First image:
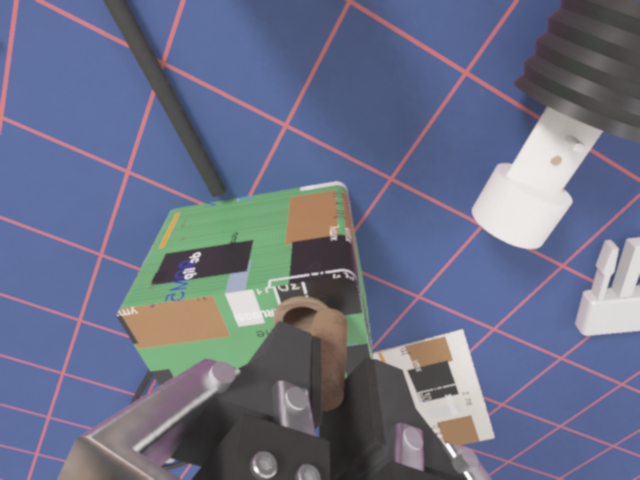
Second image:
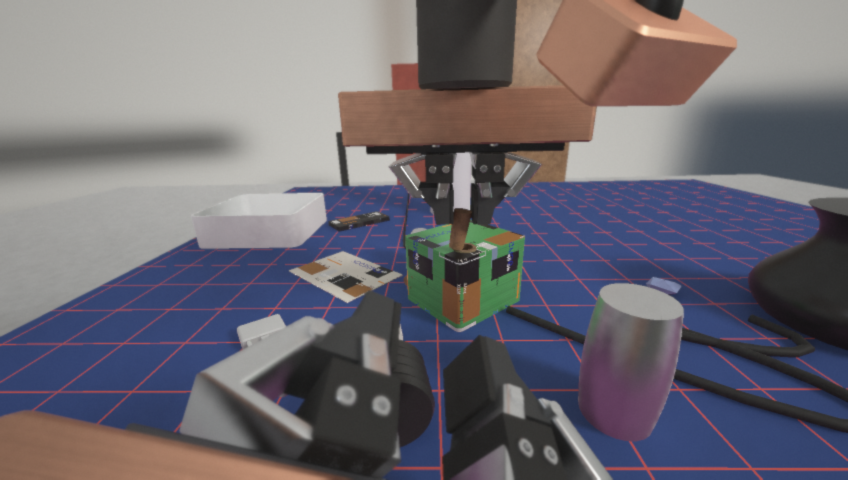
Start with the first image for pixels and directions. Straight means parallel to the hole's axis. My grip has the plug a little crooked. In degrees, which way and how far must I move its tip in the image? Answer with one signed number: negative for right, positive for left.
7°

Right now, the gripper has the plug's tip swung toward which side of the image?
Right

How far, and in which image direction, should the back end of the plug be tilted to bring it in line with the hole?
7° to the right

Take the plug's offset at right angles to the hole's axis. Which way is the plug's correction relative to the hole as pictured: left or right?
Left

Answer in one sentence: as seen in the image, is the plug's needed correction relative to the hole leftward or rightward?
Its needed correction is leftward.

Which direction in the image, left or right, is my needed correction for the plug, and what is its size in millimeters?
Left, 8.2 mm

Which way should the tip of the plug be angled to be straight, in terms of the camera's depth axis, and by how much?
Toward the camera, 6°

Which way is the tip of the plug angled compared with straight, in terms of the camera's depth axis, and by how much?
Away from the camera, 6°

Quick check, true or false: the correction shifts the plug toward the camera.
False

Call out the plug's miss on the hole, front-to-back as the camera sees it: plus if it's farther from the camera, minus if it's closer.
-1.7 mm
